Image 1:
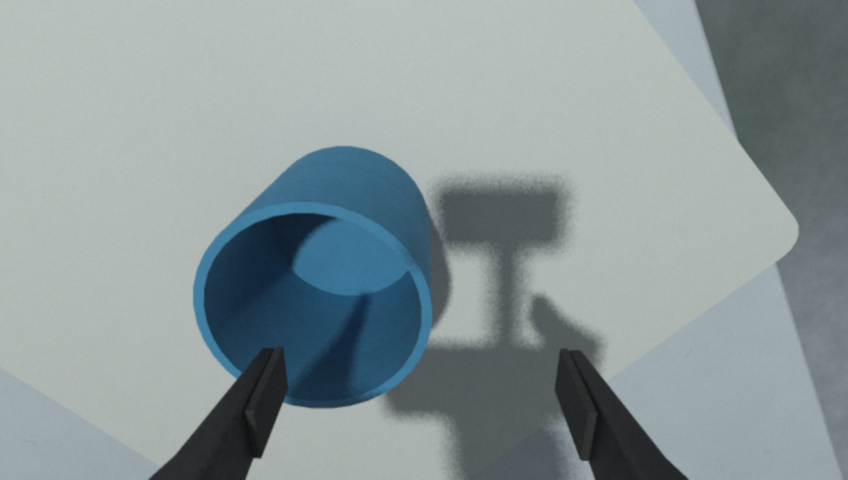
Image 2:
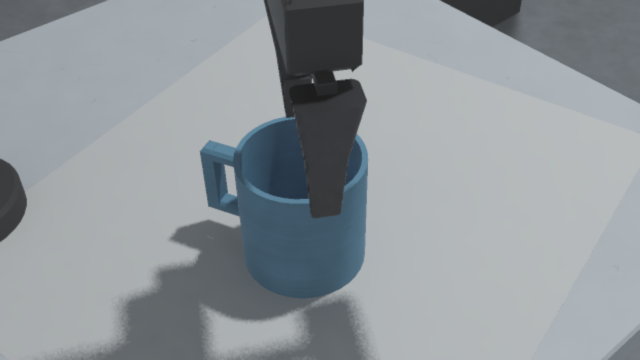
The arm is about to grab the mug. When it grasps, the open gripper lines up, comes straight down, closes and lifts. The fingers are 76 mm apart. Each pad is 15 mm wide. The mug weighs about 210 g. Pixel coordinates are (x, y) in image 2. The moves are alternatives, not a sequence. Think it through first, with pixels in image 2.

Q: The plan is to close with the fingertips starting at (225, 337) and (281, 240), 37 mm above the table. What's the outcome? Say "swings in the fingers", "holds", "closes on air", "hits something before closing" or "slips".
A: Way in: clear.
The fingers overlap it by 45 mm from their tips.
Width at the pads: 3 mm
Once gripped, the pads press on it head-on.
Weight: about 210 g
Center of mass: (294, 211), 38 mm horizontally from the middle of where it's gripped
The pads can hold that.
Answer: holds

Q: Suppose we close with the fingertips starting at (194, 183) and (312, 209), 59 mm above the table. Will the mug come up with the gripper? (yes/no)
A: Way in: clear.
The fingers overlap it by 23 mm from their tips.
Width at the pads: 12 mm
Once gripped, the pads press on it head-on.
Weight: about 210 g
Center of mass: (294, 211), 33 mm horizontally from the middle of where it's gripped
The pads can hold that.
Answer: yes

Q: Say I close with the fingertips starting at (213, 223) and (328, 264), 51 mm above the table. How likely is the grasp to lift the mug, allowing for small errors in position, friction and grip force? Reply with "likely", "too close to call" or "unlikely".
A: Way in: clear.
The fingers overlap it by 32 mm from their tips.
They meet a corner or a slope.
That's too steep for friction to hold.
Answer: unlikely
